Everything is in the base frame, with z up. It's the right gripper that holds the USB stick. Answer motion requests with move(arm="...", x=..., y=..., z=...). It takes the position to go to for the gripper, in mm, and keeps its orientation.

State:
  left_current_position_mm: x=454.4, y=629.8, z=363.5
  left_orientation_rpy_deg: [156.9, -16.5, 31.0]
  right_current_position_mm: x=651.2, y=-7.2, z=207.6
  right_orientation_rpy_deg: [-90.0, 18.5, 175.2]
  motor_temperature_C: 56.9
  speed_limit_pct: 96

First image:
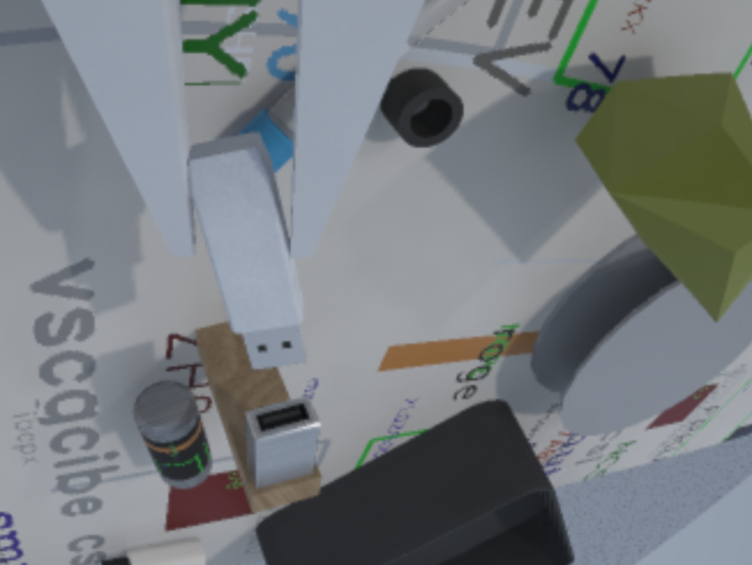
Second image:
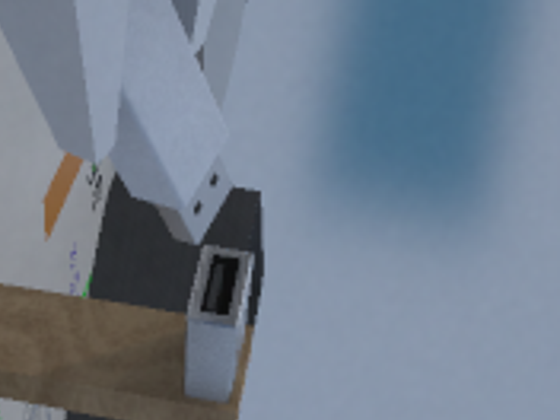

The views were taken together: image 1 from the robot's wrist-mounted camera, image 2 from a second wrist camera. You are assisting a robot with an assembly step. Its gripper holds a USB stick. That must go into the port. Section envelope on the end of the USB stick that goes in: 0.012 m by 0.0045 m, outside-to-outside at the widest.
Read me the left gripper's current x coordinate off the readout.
454.4

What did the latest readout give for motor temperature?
56.9 C
